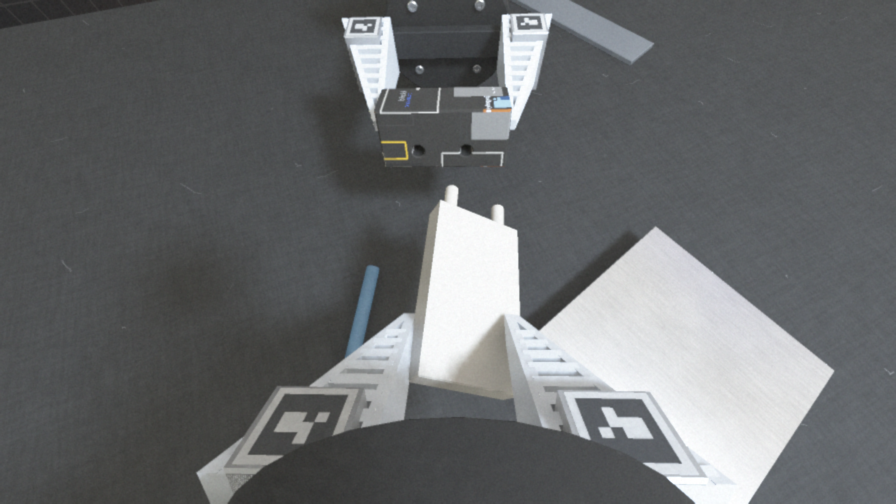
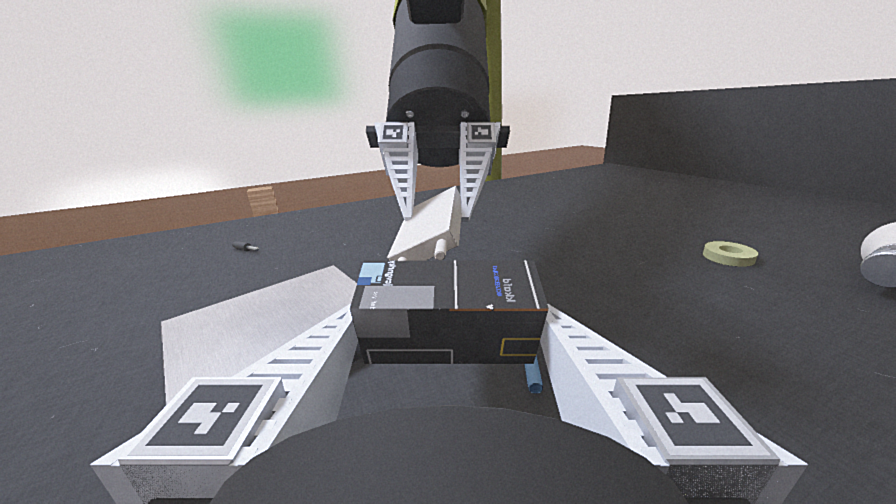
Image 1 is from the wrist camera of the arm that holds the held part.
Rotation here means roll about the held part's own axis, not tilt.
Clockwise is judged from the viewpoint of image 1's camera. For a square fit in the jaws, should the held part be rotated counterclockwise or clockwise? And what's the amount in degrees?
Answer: counterclockwise, 28 degrees
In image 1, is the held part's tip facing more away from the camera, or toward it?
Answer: away
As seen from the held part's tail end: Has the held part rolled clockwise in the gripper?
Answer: yes
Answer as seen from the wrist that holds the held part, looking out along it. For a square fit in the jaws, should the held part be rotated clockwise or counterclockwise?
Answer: counterclockwise
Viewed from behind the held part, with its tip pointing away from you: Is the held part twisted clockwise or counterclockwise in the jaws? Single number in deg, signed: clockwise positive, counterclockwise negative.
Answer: +28
